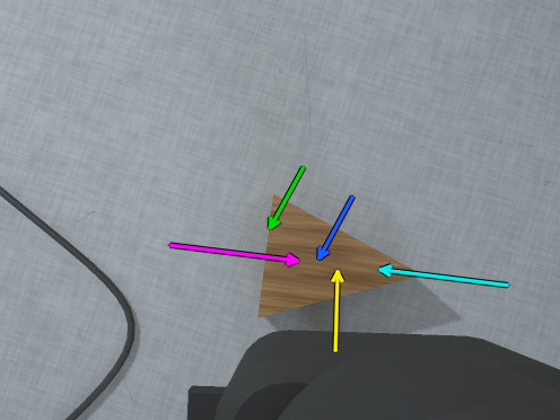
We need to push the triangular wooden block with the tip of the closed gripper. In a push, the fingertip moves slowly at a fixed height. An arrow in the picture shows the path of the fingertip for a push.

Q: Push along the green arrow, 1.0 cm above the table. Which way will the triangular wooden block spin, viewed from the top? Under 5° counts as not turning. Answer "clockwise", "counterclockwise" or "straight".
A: counterclockwise
